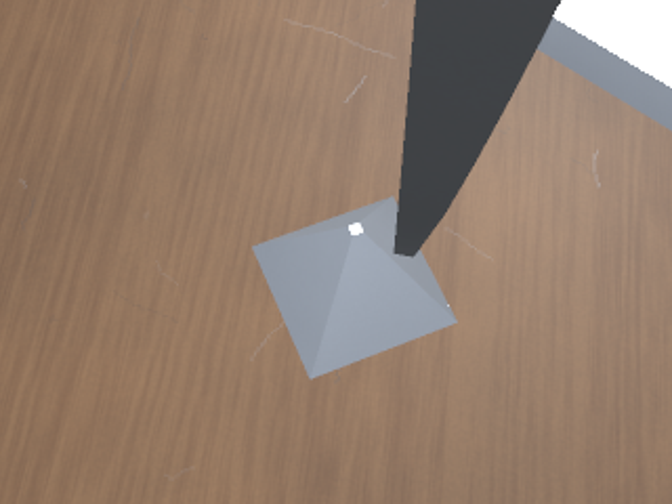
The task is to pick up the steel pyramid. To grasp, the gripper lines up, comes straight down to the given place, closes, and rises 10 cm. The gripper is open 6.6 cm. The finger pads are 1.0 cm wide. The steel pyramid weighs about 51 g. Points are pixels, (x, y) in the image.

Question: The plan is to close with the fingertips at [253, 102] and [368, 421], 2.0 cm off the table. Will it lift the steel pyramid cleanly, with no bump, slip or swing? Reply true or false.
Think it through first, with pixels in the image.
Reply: Way in: clear.
Between the pads: nothing. They close 0.3 cm to the side of it.
Answer: false
